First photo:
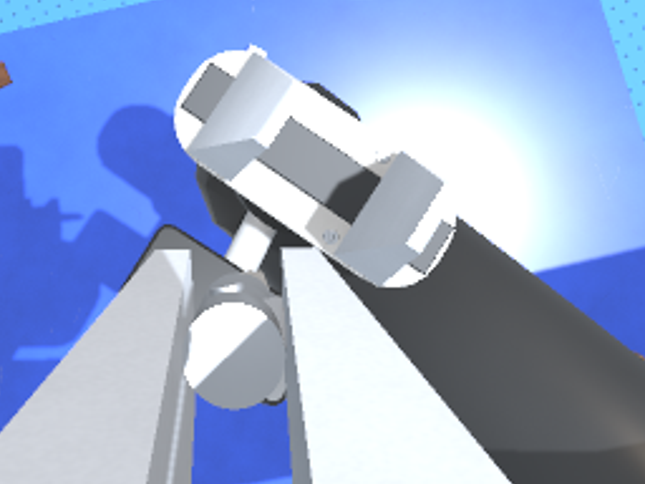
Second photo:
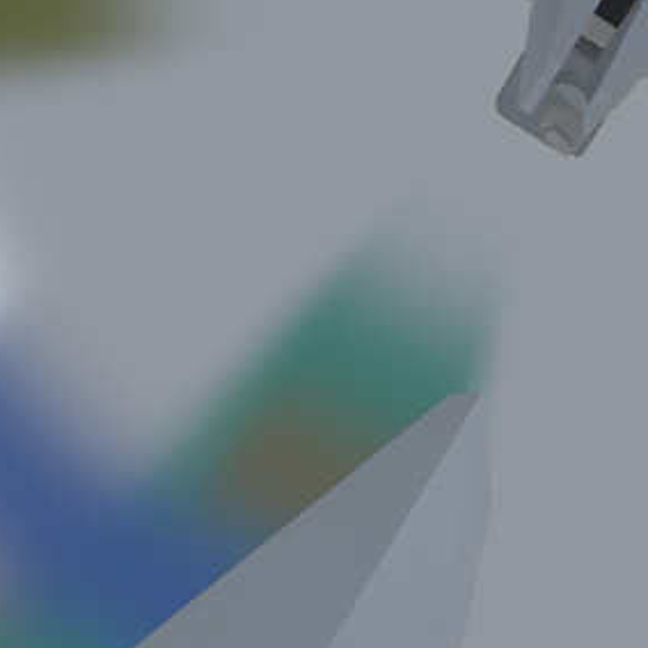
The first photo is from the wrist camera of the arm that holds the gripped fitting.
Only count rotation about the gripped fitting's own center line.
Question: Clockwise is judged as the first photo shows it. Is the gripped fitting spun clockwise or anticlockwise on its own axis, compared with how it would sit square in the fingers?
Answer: anticlockwise
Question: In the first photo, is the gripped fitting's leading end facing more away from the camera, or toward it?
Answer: away
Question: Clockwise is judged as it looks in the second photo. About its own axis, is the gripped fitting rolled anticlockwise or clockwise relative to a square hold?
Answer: clockwise
